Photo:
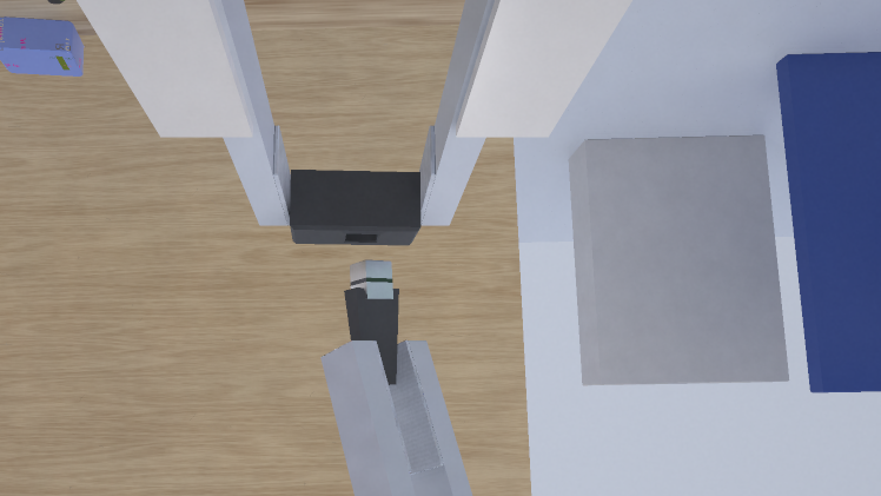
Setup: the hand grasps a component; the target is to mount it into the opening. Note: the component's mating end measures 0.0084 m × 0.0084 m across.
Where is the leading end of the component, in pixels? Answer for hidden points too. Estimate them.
(370, 262)
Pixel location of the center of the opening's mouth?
(361, 238)
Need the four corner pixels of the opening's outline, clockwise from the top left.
(346, 234), (378, 234), (376, 242), (345, 241)
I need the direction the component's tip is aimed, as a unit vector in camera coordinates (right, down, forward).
[-0.05, -0.99, 0.09]
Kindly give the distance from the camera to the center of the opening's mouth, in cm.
18.1 cm
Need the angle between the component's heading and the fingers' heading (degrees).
16.5 deg
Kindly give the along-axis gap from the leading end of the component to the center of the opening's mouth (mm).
6.7 mm
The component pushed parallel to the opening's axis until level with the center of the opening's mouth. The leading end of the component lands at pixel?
(370, 239)
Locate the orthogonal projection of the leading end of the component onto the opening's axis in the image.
(361, 262)
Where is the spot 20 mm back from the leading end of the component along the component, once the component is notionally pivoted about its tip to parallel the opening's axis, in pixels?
(370, 335)
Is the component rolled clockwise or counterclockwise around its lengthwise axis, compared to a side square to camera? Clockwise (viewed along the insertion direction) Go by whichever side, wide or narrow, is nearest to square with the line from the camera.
Clockwise
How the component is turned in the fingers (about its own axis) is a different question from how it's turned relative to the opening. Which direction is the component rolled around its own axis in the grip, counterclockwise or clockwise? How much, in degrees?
Counterclockwise, 13.6 deg
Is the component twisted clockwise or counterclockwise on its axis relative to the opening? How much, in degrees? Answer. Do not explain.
Clockwise, 27.8 deg
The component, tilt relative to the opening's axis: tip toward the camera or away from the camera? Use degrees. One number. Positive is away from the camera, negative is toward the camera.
-2.0
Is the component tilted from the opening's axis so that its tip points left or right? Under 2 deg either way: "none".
Left
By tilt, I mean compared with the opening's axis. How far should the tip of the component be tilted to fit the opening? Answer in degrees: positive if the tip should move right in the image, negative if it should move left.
+3.1°
